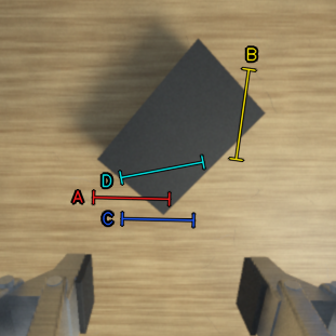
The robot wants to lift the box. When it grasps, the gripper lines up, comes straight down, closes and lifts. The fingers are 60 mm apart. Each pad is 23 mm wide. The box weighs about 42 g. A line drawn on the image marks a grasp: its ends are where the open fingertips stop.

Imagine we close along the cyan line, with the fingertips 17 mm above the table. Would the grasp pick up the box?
No
